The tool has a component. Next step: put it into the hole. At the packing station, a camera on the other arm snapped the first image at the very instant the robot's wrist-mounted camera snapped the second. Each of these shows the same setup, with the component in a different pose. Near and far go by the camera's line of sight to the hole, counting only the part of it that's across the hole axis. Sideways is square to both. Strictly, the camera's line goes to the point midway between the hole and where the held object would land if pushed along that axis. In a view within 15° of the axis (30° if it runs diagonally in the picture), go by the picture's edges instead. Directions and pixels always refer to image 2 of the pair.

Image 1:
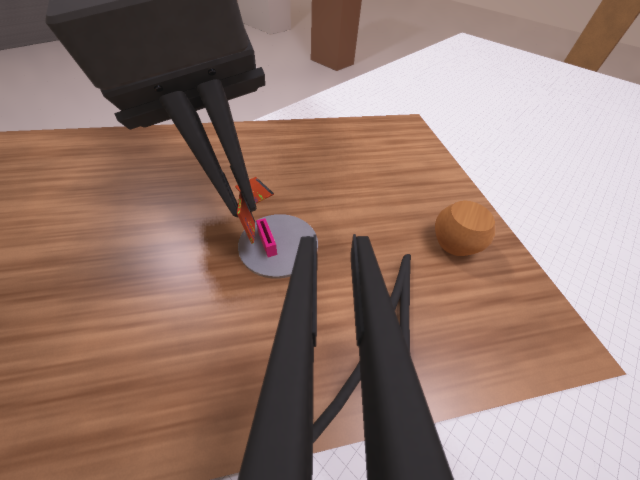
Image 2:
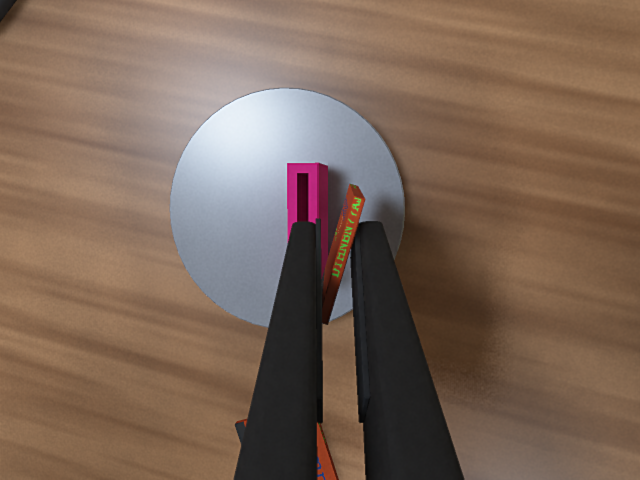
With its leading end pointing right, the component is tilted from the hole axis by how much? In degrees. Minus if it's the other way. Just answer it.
-8
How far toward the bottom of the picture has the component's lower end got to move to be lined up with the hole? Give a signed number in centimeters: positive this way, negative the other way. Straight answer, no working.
-0.19

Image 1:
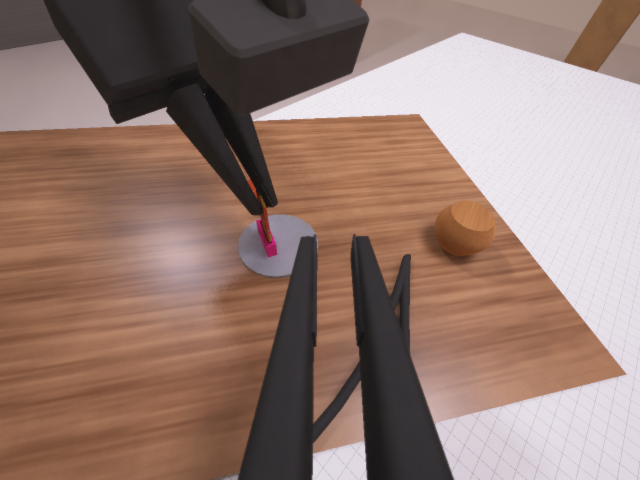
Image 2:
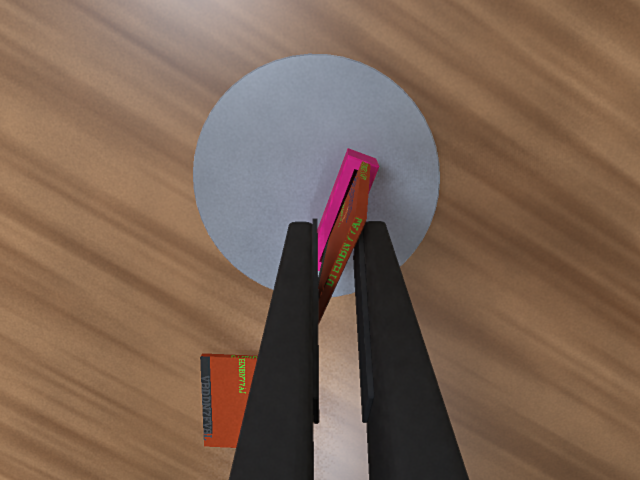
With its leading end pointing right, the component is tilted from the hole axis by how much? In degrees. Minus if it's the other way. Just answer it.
4
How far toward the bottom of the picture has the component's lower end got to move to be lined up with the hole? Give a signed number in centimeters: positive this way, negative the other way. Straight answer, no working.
0.33

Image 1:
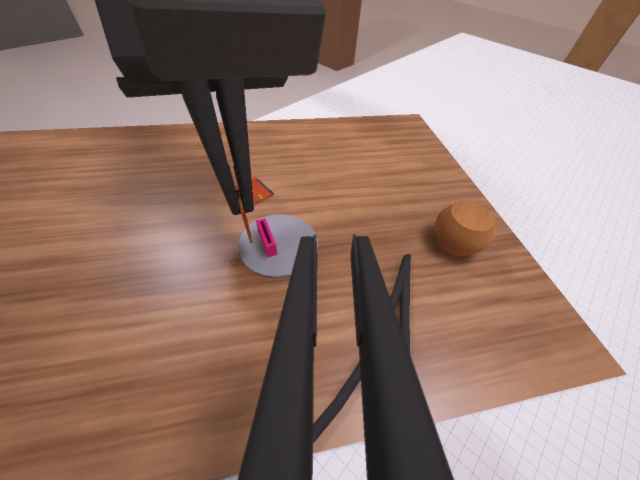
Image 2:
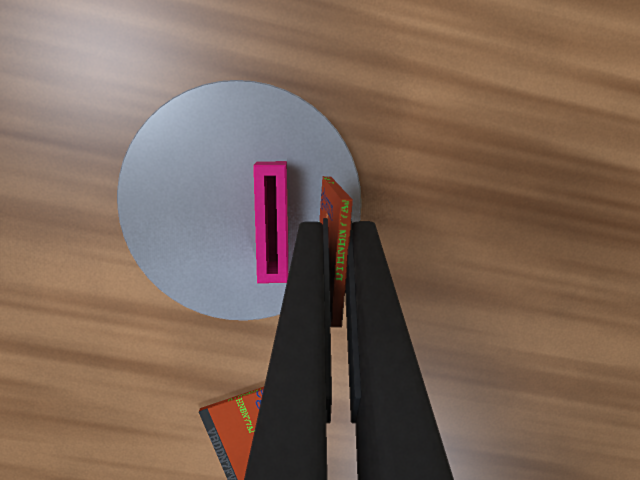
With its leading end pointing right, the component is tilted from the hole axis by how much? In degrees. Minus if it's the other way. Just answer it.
-3
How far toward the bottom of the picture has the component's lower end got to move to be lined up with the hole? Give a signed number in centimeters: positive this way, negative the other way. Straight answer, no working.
0.07

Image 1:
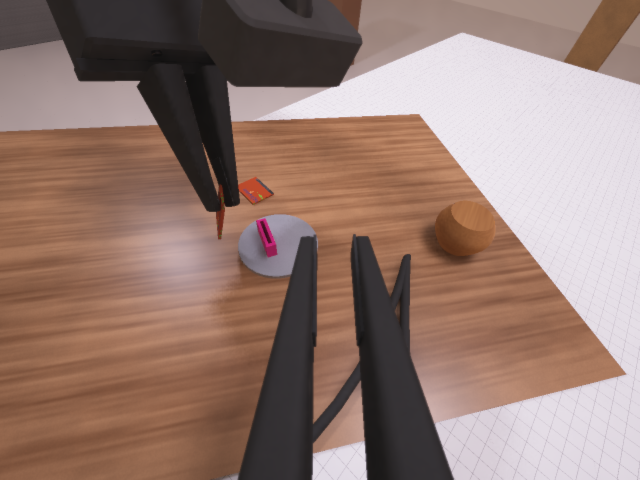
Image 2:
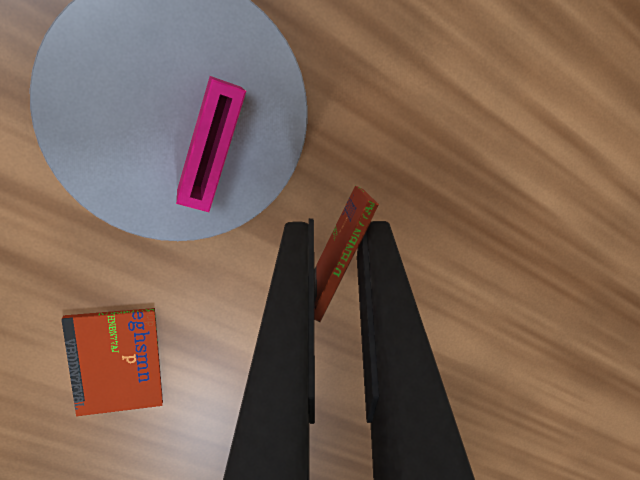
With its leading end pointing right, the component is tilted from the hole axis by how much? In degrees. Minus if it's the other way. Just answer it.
6
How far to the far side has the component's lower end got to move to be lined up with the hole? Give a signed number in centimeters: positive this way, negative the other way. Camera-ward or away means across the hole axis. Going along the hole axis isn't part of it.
-3.04

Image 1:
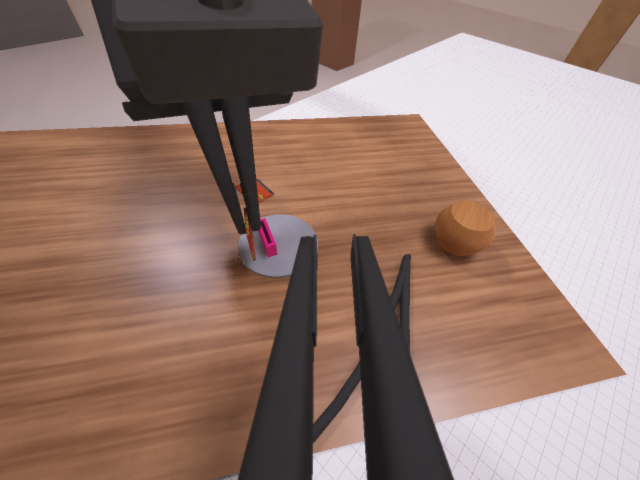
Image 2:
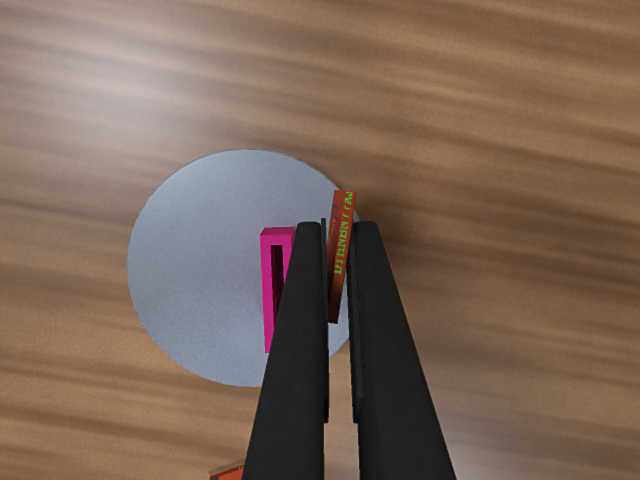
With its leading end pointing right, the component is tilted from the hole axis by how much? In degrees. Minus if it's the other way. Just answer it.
-1
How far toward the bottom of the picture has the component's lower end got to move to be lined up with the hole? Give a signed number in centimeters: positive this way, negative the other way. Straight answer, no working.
1.36

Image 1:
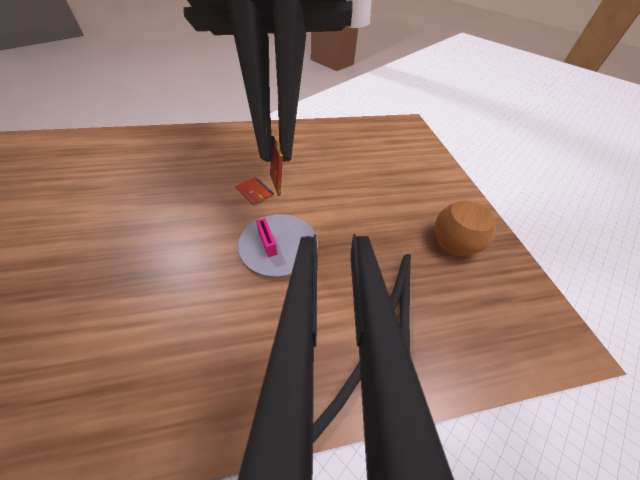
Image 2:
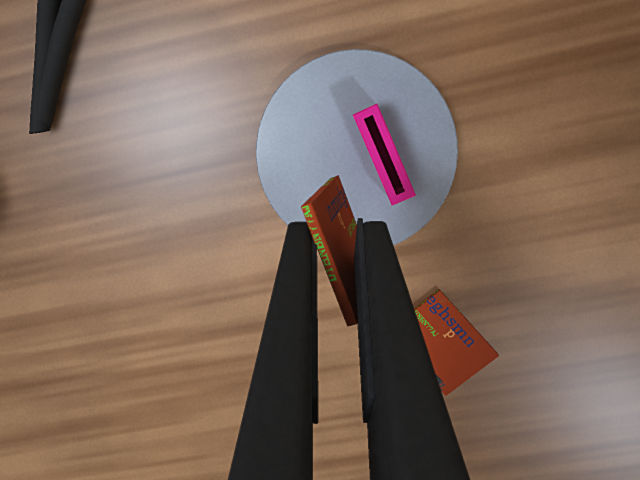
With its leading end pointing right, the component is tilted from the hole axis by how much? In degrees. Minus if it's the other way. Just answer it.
6
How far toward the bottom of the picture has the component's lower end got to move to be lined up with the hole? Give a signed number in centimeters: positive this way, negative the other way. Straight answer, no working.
-1.36
